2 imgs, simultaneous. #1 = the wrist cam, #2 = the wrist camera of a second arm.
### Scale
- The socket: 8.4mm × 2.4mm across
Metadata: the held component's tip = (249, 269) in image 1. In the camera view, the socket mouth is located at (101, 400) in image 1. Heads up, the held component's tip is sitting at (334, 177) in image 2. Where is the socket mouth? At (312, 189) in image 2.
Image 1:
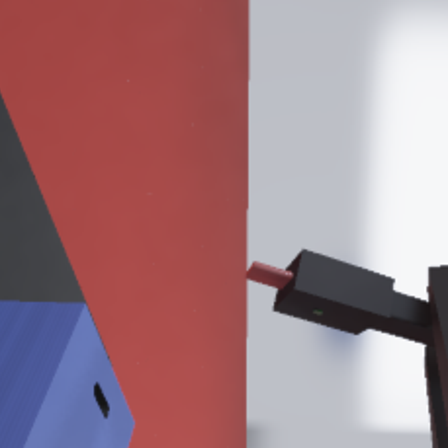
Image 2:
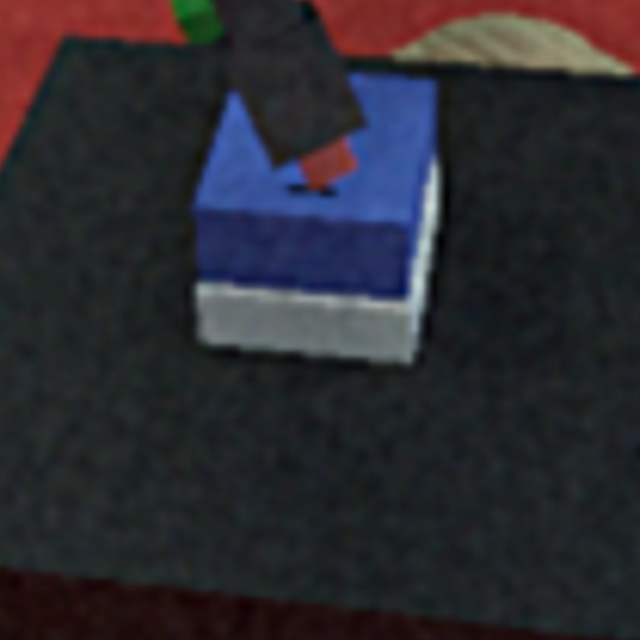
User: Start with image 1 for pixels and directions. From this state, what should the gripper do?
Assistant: Tilt the held component's rear end 14° toward the top of the picture and 15° toward the viewer, pivoting on its tip. Turn it 24° clockwise, as seen from its rear end. Move the held component 22.7 mm toward the bottom of the picture and 9.4 mm toward the viewer. Then slide it straight in.
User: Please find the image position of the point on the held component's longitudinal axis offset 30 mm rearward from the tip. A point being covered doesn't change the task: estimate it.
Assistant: (397, 315)
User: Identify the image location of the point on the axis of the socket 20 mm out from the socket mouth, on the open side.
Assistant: (228, 403)
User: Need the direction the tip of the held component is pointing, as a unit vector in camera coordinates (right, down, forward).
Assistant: [-0.93, -0.28, -0.25]
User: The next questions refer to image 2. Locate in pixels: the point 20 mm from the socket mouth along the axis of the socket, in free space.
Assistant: (309, 84)
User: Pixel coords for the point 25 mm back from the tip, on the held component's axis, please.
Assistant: (266, 29)
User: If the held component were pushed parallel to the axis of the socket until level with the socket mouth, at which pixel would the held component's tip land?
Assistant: (336, 295)
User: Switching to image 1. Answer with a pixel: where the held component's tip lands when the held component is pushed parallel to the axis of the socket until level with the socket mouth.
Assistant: (129, 266)
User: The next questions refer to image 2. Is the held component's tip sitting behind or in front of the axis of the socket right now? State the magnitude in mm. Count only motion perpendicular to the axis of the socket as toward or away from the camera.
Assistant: In front, 24.3 mm
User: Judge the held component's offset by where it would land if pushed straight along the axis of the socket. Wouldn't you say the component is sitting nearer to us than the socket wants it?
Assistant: Yes
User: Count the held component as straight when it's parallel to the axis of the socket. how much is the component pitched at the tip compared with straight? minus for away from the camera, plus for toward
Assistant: +5°
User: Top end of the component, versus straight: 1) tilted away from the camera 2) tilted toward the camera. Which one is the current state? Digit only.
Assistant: 1
